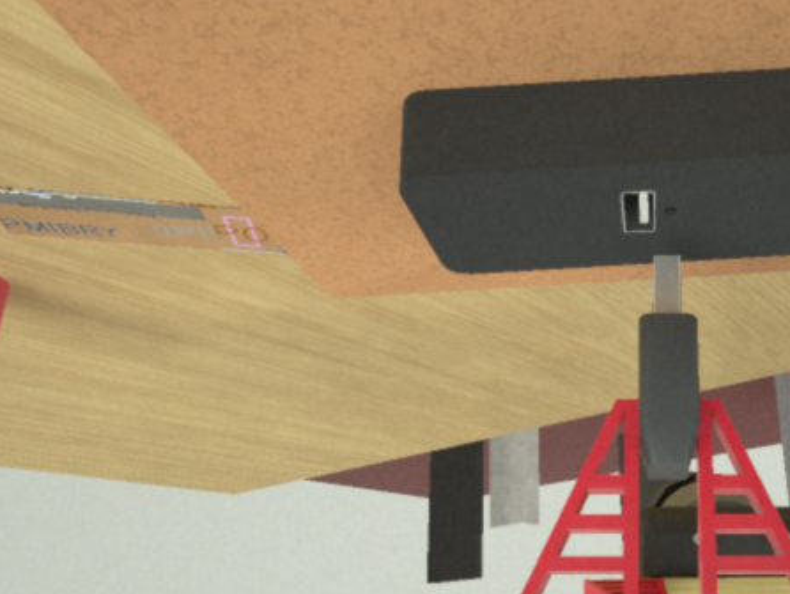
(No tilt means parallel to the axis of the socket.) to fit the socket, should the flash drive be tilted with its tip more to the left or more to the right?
left
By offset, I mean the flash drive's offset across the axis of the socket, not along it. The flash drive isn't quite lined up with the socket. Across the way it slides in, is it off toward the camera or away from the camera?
away
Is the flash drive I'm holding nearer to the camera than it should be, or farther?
It's farther than it should be.
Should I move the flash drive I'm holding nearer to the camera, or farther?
I should move it nearer.
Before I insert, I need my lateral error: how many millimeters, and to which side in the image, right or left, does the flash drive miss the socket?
4 mm, right
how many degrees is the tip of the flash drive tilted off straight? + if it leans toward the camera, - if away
-1.6°
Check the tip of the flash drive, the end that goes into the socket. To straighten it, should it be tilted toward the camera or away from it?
Toward the camera
